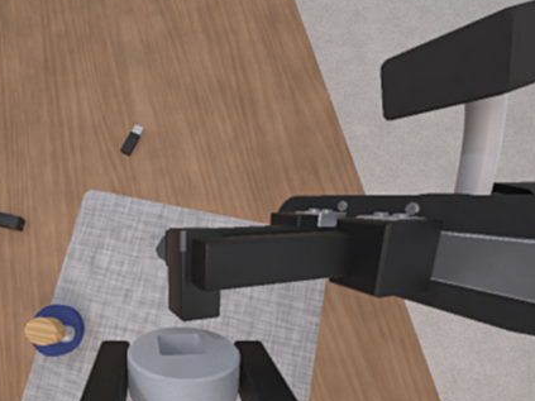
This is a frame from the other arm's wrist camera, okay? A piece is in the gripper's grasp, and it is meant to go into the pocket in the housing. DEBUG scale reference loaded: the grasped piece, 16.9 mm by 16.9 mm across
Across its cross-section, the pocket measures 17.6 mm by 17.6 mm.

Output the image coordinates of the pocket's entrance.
[180, 343]

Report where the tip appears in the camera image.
[193, 314]

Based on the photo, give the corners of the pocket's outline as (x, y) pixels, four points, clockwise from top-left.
[157, 334], [197, 333], [207, 353], [159, 355]

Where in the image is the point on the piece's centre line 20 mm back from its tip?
[193, 266]

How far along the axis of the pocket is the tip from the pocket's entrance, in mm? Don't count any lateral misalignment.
10 mm

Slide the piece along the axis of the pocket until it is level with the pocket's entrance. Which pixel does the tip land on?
[192, 337]

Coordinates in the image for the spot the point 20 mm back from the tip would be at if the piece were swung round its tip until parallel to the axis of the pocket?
[193, 266]

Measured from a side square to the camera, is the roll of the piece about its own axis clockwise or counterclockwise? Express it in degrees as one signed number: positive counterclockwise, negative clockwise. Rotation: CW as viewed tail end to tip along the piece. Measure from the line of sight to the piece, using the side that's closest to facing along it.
24

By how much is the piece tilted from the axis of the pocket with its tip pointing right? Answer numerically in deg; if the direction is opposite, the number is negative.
0

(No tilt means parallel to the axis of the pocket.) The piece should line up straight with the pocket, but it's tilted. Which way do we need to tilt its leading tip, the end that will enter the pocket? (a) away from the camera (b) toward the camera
a

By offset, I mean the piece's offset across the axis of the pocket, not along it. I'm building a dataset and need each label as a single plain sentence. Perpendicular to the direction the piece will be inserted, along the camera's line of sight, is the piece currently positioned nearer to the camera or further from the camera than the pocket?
It is positioned further from the camera.

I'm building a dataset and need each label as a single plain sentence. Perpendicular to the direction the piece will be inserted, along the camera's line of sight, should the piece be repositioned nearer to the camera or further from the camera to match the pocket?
It should be repositioned nearer to the camera.

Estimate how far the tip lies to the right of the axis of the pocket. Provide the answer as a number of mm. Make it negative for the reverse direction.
5

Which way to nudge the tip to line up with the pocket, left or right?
left

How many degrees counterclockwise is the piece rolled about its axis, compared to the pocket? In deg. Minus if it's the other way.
14

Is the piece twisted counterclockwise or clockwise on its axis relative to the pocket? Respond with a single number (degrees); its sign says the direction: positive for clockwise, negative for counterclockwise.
-14
